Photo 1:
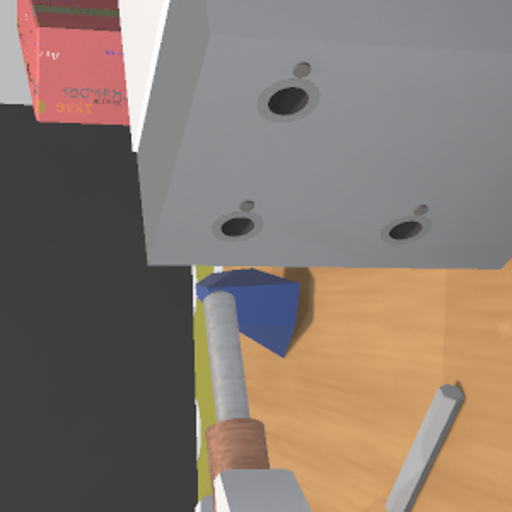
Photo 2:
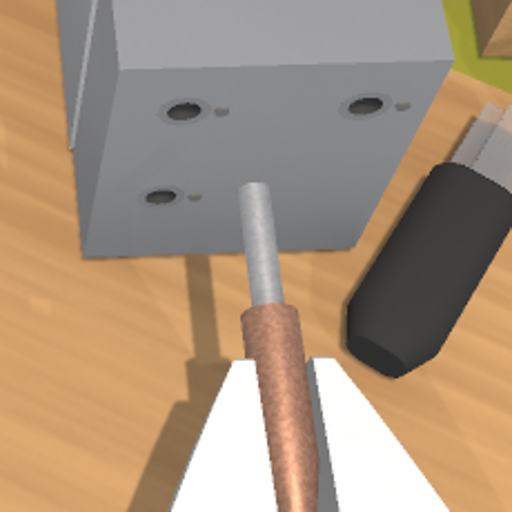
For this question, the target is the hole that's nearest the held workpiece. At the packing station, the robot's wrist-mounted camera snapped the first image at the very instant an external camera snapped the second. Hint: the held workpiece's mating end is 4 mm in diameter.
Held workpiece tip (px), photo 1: (218, 296)
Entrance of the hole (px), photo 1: (237, 226)
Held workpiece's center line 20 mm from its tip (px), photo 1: (236, 445)
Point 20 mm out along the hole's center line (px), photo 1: (255, 356)
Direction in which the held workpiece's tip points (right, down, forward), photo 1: [-0.09, -0.93, 0.34]
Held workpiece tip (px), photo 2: (252, 185)
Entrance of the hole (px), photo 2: (184, 111)
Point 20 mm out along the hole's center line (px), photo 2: (201, 244)
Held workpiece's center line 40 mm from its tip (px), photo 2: (292, 489)
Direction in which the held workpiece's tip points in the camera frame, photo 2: [-0.03, -0.88, 0.47]
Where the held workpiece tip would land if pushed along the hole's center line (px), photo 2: (237, 87)
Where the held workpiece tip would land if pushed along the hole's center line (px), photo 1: (205, 198)
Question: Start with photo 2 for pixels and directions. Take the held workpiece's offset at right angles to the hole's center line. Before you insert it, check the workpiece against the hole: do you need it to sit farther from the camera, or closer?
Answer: Farther
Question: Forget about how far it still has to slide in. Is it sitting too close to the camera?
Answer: Yes
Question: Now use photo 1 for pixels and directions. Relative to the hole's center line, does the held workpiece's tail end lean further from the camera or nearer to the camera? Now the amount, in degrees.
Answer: Further, 1.0°
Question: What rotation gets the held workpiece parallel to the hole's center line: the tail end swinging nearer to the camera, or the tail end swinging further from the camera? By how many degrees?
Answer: Nearer, 1.0°
